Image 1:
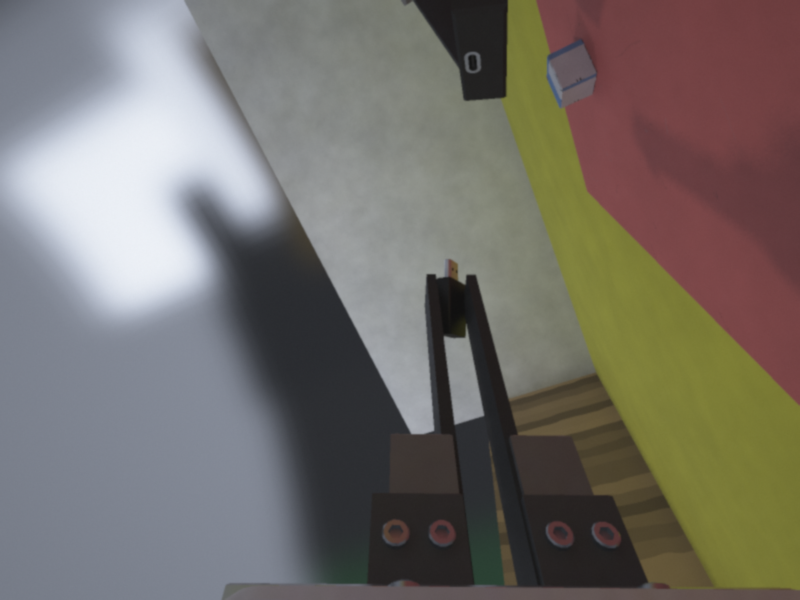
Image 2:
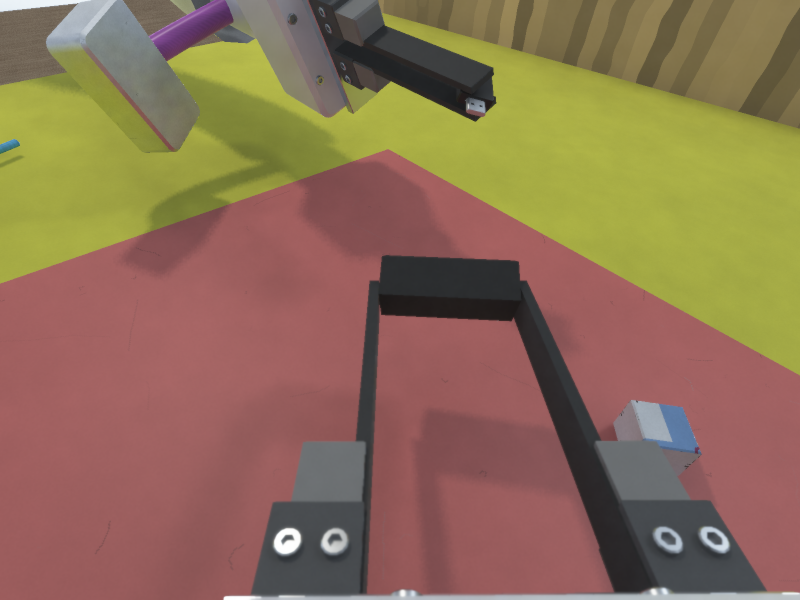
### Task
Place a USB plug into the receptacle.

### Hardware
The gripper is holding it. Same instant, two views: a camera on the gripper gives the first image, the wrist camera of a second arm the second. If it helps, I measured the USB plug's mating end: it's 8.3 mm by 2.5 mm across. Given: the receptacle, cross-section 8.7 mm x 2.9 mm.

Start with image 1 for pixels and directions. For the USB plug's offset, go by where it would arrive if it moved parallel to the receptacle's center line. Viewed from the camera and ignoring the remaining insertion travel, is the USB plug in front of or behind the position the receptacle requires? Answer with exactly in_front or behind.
behind

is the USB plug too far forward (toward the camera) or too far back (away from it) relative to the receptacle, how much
too far back, 10.2 mm

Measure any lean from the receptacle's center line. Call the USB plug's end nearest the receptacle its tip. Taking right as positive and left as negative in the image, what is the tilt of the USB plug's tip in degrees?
-2°

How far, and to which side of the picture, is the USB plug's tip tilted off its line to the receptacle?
2° to the left

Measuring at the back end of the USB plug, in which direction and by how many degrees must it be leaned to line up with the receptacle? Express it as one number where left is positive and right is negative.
+2°

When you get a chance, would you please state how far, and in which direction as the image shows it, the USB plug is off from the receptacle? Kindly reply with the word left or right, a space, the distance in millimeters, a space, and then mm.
left 5.3 mm

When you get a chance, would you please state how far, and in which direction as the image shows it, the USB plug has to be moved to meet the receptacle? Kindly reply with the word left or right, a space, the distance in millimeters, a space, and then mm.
right 5.3 mm
